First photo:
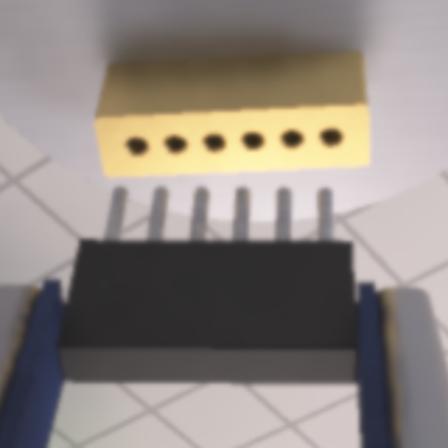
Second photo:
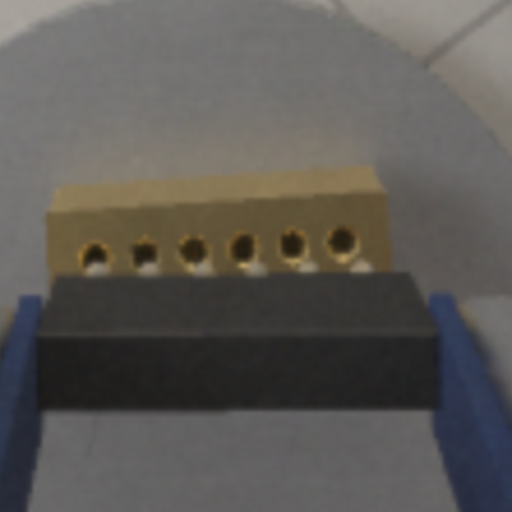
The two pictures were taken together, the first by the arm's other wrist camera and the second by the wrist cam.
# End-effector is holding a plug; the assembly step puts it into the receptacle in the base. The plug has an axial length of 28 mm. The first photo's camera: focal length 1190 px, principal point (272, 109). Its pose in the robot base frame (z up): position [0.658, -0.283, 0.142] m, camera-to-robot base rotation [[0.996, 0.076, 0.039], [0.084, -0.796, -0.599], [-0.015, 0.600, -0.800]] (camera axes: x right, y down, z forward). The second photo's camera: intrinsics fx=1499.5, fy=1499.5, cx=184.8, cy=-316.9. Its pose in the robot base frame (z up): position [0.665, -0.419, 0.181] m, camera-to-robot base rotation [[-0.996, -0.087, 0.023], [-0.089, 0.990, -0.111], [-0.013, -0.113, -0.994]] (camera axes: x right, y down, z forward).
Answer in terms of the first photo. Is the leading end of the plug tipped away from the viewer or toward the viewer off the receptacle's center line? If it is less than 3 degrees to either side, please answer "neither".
neither
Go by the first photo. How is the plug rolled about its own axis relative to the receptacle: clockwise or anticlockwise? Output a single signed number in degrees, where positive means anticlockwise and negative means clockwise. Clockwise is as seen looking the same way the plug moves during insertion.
-3
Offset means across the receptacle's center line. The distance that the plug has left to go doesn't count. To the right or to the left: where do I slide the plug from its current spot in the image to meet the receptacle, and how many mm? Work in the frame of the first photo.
To the right, 0.9 mm
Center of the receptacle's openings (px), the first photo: (233, 142)
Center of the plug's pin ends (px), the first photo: (222, 192)
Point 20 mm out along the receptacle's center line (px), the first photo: (226, 248)
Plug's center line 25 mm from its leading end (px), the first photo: (209, 345)
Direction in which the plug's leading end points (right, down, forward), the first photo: [0.02, -0.60, 0.80]
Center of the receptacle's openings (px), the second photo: (218, 251)
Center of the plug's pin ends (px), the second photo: (229, 272)
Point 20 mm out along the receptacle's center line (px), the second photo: (220, 310)
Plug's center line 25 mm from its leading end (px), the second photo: (237, 359)
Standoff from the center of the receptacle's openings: 9.5 mm
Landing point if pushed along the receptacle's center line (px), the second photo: (228, 247)
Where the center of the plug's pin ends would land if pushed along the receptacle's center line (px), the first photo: (226, 144)
